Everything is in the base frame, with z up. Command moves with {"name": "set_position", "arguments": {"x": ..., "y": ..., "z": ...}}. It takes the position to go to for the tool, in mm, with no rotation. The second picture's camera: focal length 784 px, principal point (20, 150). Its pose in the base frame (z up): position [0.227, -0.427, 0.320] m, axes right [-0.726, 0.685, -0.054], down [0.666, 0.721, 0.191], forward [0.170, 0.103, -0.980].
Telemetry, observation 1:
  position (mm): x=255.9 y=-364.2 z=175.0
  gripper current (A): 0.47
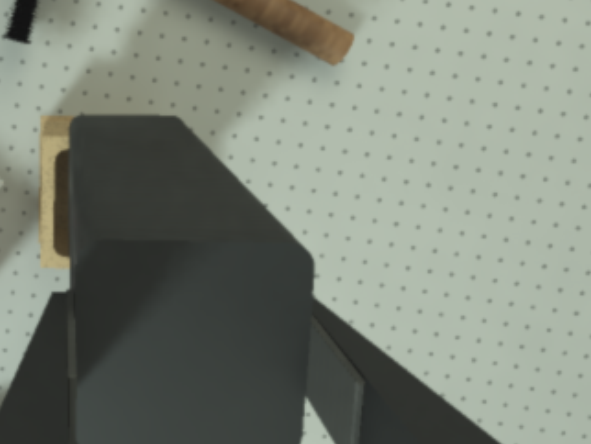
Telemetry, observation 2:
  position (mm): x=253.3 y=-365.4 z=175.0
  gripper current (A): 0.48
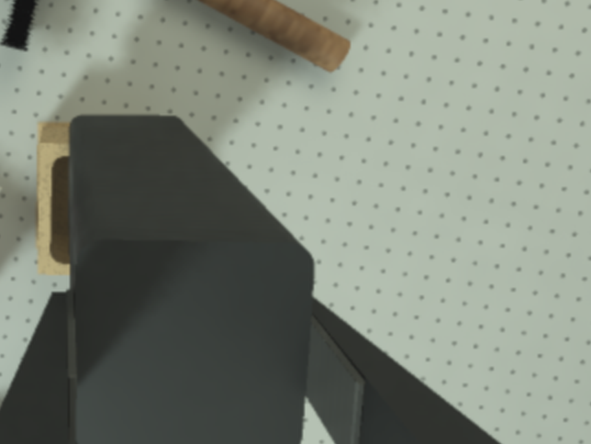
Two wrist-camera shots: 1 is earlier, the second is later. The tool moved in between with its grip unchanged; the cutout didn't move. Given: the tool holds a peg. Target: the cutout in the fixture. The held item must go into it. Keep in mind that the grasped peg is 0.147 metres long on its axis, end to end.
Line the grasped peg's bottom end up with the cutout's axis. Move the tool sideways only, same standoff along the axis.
{"name": "set_position", "arguments": {"x": 269.0, "y": -357.8, "z": 175.0}}

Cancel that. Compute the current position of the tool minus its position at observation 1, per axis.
x=-2.6 y=-1.2 z=0.0

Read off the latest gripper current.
0.48 A

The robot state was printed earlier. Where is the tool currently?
x=253.3 y=-365.4 z=175.0

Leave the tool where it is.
{"name": "set_position", "arguments": {"x": 253.3, "y": -365.4, "z": 175.0}}
